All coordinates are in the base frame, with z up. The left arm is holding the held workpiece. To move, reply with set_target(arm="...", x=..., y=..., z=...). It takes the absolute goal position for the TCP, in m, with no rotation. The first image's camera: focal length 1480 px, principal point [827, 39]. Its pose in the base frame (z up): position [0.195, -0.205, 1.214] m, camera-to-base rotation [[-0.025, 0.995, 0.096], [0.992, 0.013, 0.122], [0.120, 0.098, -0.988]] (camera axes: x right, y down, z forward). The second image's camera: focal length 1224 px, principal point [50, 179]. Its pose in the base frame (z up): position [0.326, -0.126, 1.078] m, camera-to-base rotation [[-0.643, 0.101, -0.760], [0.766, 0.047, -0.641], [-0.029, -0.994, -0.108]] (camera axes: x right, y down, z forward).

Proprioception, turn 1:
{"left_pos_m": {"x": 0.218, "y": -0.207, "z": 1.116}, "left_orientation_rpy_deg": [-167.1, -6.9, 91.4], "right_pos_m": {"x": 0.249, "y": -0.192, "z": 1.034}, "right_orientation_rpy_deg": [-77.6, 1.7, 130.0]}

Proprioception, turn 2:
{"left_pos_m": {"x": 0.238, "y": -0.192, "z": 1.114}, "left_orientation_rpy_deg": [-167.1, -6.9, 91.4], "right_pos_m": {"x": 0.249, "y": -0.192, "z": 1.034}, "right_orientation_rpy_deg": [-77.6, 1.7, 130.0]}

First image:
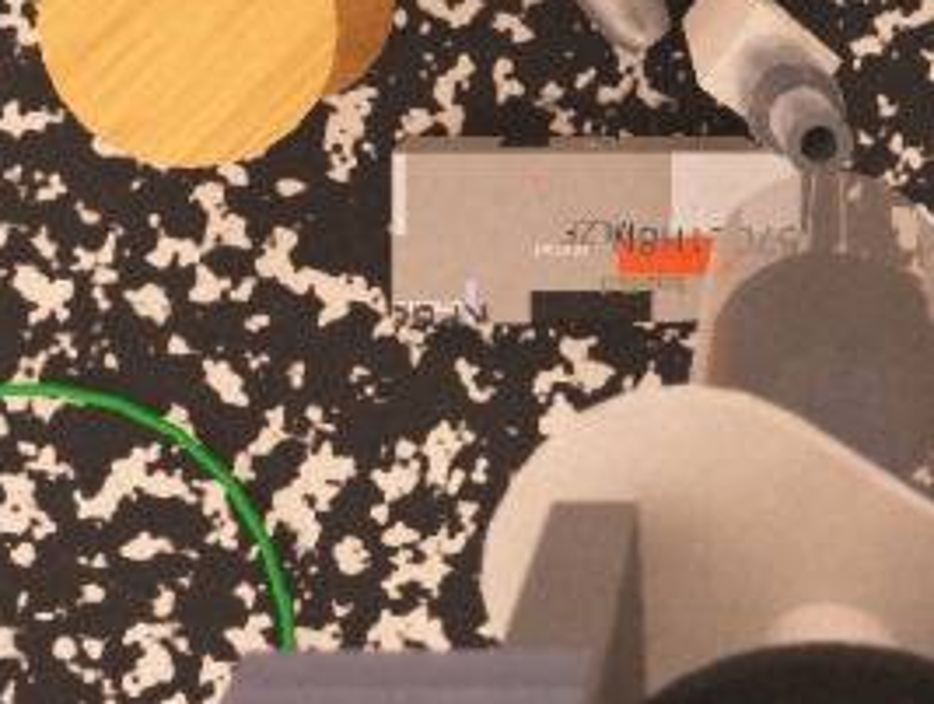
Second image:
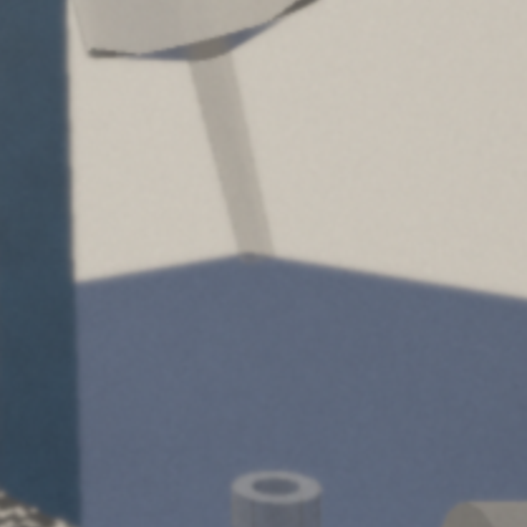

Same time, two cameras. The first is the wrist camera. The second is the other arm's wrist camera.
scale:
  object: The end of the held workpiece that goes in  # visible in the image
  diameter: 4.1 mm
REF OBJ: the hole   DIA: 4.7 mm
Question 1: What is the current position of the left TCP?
{"x": 0.238, "y": -0.192, "z": 1.114}

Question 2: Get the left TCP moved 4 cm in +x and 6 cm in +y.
set_target(arm="left", x=0.278, y=-0.132, z=1.114)
